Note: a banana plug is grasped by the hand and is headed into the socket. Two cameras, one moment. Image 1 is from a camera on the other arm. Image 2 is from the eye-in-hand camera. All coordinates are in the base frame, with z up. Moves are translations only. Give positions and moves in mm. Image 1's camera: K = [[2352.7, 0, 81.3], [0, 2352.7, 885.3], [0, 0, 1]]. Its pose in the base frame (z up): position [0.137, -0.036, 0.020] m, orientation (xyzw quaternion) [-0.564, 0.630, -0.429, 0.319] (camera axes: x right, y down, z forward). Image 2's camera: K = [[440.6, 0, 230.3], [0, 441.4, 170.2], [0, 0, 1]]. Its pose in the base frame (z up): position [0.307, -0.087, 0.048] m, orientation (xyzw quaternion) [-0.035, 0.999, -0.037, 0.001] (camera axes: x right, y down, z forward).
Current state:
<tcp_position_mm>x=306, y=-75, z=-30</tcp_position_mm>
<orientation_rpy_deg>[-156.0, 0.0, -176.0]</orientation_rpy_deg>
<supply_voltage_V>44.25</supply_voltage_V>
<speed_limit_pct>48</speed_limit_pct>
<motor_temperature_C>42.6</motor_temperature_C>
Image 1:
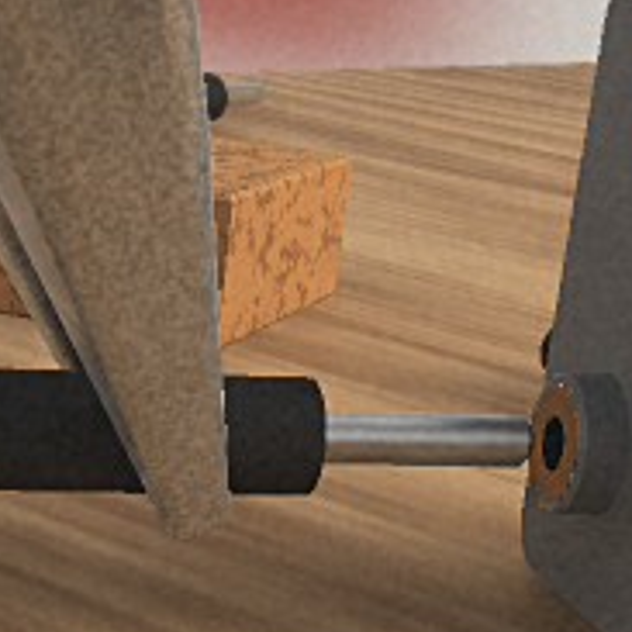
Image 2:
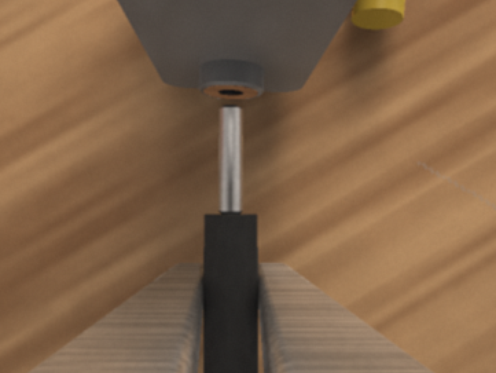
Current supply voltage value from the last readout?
44.25 V
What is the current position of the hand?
x=306, y=-75, z=-30
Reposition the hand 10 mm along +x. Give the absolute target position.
x=316, y=-75, z=-30
